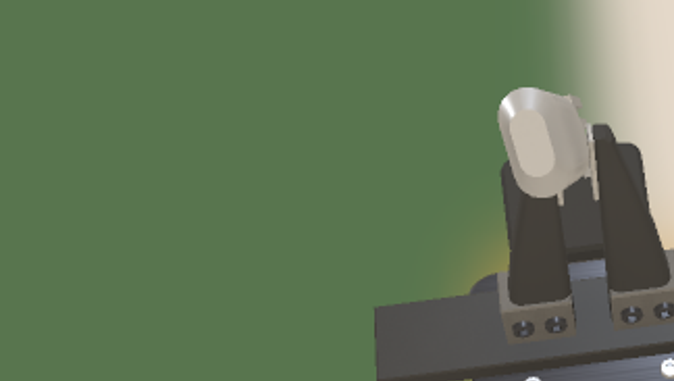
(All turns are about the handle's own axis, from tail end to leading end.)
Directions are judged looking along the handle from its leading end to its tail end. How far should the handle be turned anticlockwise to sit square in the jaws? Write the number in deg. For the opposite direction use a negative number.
-9
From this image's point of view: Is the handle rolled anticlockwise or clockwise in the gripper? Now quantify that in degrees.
anticlockwise, 9°
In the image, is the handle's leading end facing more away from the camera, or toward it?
toward
